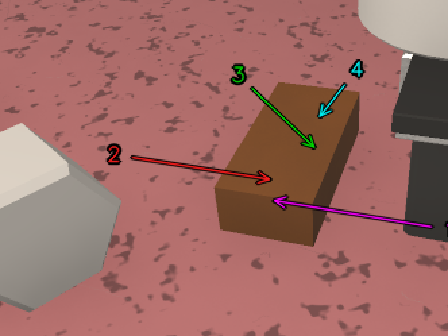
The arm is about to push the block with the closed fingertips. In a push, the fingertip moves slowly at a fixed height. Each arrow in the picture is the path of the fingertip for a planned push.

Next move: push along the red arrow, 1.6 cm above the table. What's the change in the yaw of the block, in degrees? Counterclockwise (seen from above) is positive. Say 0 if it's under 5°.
27
